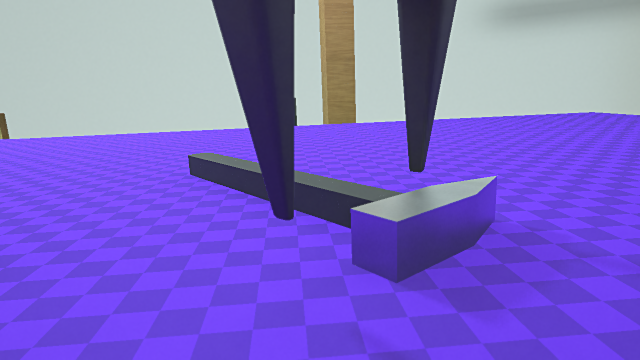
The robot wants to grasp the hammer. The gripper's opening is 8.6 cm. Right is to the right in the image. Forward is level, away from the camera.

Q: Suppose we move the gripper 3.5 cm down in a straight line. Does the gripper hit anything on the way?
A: Yes
